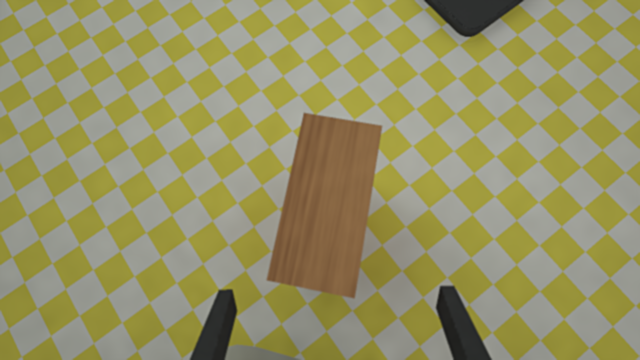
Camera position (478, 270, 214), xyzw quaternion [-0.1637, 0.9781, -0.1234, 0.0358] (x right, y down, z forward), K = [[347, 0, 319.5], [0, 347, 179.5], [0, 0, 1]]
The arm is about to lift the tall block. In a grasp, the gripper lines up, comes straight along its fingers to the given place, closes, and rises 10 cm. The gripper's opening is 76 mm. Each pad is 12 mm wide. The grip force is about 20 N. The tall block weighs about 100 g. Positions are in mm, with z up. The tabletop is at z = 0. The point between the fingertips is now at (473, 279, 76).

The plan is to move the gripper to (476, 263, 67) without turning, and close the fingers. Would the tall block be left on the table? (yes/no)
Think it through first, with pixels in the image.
Open fingertips: (247, 257) and (431, 253)
Their height above the table: 67 mm
Way in: clear.
The fingers overlap it by 26 mm from their tips.
Width at the pads: 30 mm
Once gripped, the pads press on it about 5° from head-on.
Weight: about 100 g
Center of mass: (328, 219)
The pads can hold that.
Answer: no
